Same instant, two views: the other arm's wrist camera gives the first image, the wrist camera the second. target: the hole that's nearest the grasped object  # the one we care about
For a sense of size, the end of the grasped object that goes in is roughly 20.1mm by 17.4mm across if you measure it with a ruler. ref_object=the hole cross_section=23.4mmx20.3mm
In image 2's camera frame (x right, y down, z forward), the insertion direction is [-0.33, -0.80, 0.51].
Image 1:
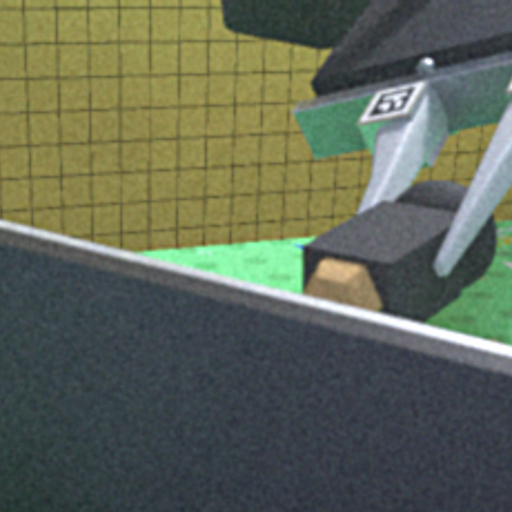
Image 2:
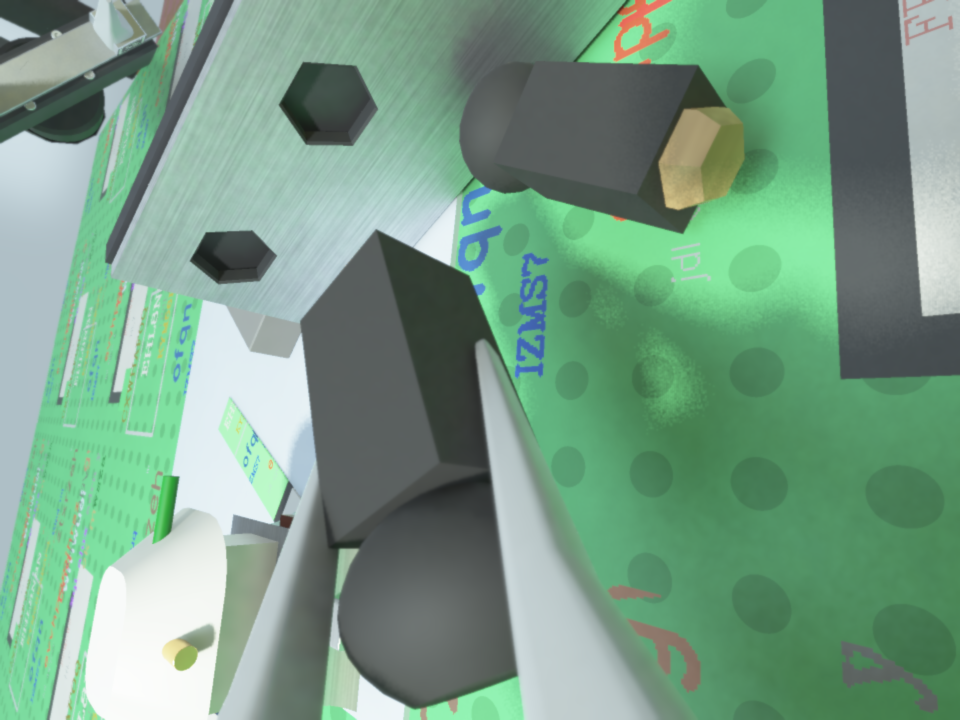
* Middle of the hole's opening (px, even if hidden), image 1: [181, 397]
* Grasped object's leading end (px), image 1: [330, 306]
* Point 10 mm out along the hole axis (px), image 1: [210, 382]
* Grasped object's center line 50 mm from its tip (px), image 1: [424, 246]
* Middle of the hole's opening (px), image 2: [330, 107]
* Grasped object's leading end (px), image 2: [379, 271]
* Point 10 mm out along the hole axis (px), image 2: [337, 129]
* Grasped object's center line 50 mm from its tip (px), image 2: [443, 520]
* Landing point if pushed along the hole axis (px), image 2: [324, 98]
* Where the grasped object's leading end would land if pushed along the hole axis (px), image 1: [176, 384]
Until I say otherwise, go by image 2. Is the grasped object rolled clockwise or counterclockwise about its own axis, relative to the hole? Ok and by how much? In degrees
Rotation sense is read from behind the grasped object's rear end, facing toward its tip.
Clockwise, 1°
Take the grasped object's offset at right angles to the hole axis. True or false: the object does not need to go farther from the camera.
False
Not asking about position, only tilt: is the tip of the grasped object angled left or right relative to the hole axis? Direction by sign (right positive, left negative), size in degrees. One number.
2
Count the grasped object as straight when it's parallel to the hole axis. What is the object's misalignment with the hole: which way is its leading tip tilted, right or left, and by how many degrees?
Right, 2 degrees
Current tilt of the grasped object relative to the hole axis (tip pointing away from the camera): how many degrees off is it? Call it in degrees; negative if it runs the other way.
3
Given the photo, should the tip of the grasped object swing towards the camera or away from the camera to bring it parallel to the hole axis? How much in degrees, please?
Towards, 3°
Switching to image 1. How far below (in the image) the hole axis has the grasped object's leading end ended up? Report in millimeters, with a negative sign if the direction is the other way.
-2.7
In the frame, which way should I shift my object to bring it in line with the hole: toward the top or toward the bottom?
bottom
